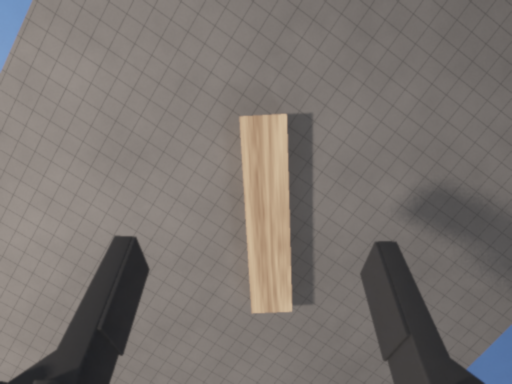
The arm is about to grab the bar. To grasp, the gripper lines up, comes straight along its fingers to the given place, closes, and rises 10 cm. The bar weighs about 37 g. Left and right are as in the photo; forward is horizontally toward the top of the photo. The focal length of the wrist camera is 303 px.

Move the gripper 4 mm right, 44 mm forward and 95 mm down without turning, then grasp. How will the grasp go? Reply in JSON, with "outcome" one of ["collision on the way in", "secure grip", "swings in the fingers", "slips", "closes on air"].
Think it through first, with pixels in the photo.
Open fingertips: (197, 127) and (326, 130)
Their height above the table: 13 mm
Way in: clear.
The fingers overlap it by 8 mm from their tips.
Width at the pads: 30 mm
Once gripped, the pads press on it about 5° from head-on.
Weight: about 37 g
Center of mass: (267, 218)
The pads can hold that.
Answer: {"outcome": "secure grip"}

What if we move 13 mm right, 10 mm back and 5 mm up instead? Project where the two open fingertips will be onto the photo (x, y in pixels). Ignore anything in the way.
(175, 284) and (403, 289)

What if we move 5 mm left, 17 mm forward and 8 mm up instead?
(117, 215) and (365, 220)
